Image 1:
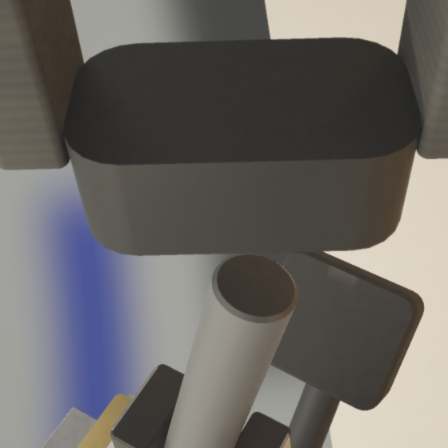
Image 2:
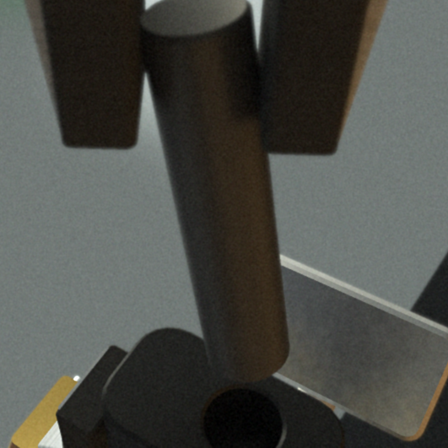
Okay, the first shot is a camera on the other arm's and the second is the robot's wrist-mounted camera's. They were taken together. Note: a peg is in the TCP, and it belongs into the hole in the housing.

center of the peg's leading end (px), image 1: (256, 284)
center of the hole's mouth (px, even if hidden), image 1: (272, 193)
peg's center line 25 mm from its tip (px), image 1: (224, 374)
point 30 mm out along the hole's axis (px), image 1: (270, 316)
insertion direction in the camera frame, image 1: [-0.03, -0.67, -0.74]
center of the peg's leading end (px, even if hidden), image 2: (248, 351)
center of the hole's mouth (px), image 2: (243, 422)
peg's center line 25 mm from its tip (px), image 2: (229, 234)
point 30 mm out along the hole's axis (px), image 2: (257, 325)
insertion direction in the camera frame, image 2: [-0.02, 0.67, 0.74]
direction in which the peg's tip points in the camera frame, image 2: [0.15, 0.78, 0.61]
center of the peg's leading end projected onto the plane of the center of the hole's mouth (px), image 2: (242, 397)
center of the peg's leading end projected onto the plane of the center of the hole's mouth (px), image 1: (255, 215)

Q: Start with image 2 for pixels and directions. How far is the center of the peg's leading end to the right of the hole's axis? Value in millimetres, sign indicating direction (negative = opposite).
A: -1

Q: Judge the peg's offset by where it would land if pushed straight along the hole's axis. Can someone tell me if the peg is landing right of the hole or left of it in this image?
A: It's landing left of it.

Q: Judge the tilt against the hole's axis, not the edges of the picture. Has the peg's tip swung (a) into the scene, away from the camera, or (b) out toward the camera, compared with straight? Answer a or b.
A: b

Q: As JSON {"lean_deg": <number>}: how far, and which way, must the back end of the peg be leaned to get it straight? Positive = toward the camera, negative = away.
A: {"lean_deg": 8}

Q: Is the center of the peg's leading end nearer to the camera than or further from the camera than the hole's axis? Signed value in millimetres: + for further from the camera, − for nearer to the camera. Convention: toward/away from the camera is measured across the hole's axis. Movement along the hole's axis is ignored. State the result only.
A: 5

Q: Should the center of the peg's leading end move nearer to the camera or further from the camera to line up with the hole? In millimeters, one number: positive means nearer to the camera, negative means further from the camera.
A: 5

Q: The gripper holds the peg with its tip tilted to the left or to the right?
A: The tip is tilted to the right.

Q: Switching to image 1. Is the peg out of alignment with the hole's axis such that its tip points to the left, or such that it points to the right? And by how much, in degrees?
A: 13° right

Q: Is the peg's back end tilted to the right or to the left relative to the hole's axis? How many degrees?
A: 13° left

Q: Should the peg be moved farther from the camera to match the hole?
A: Yes

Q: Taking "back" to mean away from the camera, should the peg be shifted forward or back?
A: back
